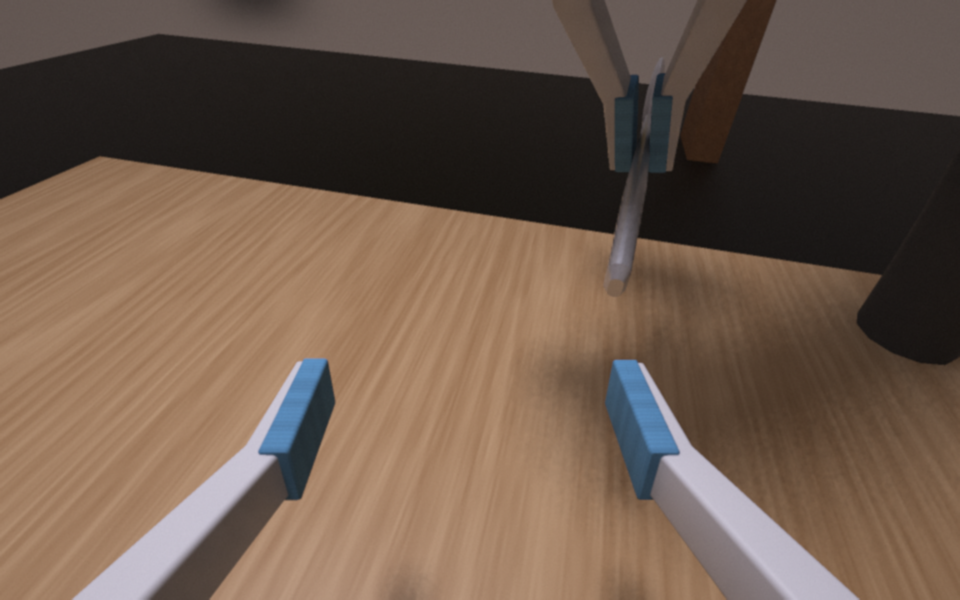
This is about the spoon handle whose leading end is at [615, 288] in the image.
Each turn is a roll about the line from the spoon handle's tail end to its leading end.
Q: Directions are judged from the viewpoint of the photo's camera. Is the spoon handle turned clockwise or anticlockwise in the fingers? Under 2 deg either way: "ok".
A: clockwise
